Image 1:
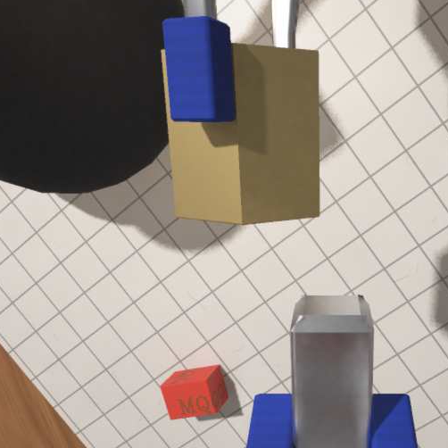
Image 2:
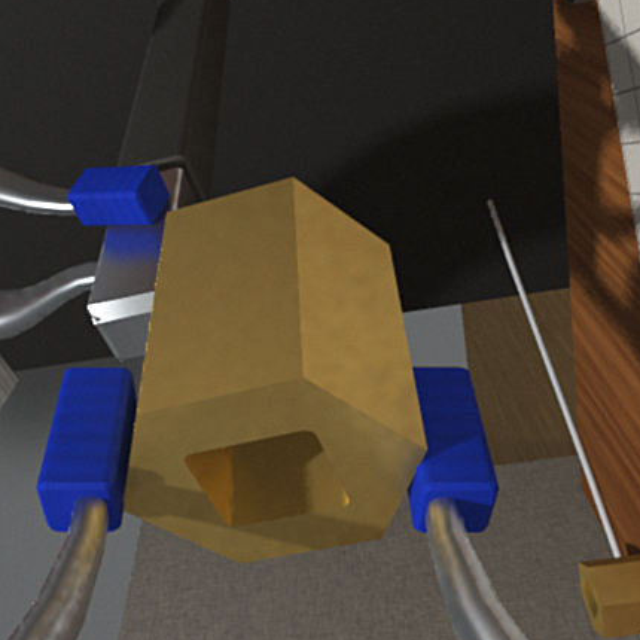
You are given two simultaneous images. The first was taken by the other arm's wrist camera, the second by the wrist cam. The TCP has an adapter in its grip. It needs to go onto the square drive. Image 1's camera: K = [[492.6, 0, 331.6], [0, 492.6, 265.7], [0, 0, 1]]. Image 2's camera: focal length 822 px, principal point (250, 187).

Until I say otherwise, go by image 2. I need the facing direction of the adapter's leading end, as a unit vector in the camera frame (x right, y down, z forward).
[0.01, -0.60, 0.80]
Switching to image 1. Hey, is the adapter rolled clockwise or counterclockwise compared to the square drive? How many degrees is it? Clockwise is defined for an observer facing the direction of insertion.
2° counterclockwise
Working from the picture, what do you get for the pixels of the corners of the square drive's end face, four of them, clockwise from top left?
(301, 293), (362, 293), (367, 317), (297, 317)
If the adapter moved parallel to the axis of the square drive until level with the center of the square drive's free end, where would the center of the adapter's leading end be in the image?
(255, 260)
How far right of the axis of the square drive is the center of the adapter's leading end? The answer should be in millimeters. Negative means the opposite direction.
-14
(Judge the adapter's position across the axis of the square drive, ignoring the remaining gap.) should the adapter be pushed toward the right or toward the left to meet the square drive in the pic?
toward the right
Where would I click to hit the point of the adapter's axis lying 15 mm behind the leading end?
(249, 134)
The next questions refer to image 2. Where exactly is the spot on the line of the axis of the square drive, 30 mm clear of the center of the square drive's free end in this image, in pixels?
(105, 516)
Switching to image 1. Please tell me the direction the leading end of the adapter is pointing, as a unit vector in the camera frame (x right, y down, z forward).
[0.00, 0.96, 0.27]
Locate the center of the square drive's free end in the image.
(332, 304)
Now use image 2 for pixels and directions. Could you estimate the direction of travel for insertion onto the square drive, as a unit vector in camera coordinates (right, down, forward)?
[0.02, -0.61, 0.79]
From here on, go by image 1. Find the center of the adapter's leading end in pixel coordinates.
(253, 210)
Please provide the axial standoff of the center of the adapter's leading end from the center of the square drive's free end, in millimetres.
11
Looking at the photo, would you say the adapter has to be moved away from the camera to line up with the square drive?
No
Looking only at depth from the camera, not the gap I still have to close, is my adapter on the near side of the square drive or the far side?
It's on the far side.
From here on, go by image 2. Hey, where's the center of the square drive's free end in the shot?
(137, 336)
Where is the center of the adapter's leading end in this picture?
(266, 274)
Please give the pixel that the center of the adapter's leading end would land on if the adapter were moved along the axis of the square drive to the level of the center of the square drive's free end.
(267, 220)
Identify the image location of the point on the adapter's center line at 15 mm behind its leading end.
(267, 367)
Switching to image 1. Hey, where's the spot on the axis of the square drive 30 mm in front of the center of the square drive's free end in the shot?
(332, 107)
